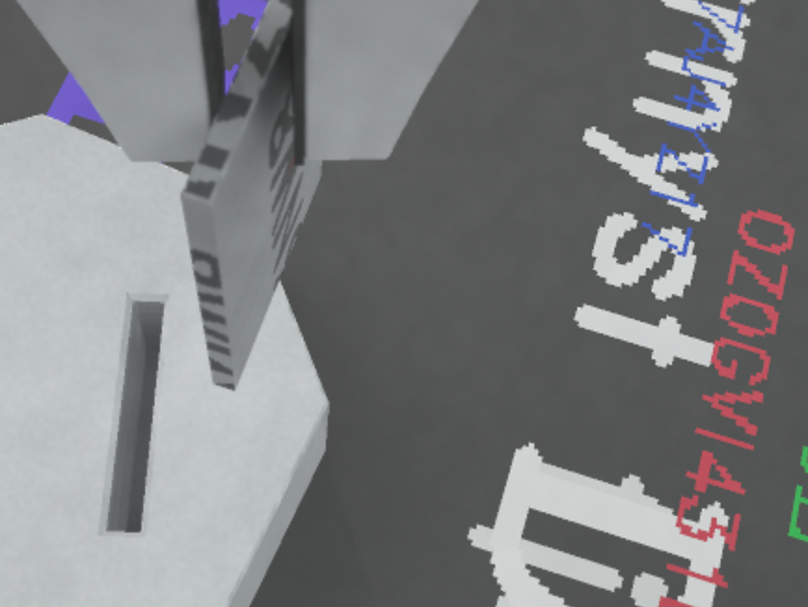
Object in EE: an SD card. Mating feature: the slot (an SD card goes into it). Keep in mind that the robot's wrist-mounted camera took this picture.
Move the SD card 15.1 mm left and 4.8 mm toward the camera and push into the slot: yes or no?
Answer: No. Turn the SD card 16 degrees counterclockwise, as seen from its rear end. Then make that move, and guide it straight in.
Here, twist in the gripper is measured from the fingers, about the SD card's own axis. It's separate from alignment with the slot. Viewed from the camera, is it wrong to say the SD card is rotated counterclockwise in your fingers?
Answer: Yes
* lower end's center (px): (269, 276)
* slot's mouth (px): (136, 409)
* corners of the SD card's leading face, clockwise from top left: (300, 170), (321, 176), (235, 392), (213, 384)
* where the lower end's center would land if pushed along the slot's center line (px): (272, 341)
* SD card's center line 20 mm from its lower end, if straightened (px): (264, 155)
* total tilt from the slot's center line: 0 degrees
